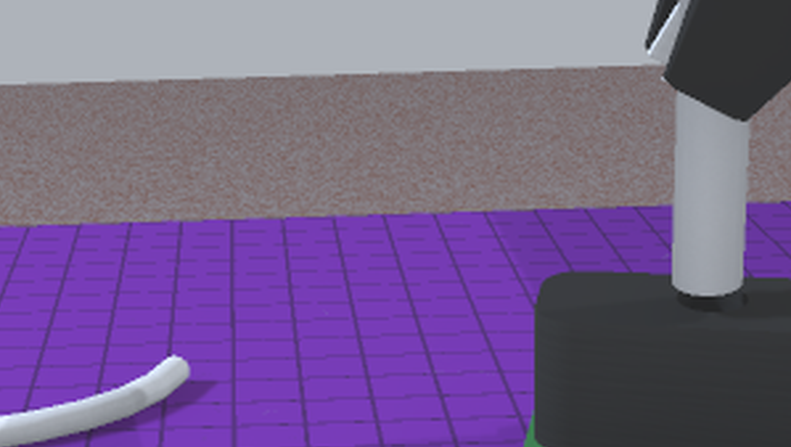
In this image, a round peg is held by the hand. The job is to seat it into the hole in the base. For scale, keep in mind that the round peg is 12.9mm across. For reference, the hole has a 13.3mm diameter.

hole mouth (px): (712, 298)
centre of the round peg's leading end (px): (706, 281)
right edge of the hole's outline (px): (748, 299)
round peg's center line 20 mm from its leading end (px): (710, 179)
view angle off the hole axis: 68°
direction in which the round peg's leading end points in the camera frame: [0.07, 0.86, 0.50]
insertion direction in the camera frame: [0.05, 0.89, 0.46]
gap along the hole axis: 5.2 mm
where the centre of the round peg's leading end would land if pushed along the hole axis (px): (705, 307)
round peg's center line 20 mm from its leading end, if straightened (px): (712, 177)
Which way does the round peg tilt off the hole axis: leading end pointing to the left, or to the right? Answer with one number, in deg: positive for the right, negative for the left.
1
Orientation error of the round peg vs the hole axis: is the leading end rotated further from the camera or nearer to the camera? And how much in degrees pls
3° further
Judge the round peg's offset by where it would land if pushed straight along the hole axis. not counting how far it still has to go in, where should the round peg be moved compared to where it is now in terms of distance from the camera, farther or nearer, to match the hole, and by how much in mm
farther, 4.3 mm
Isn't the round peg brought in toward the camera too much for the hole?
Yes
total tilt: 3°
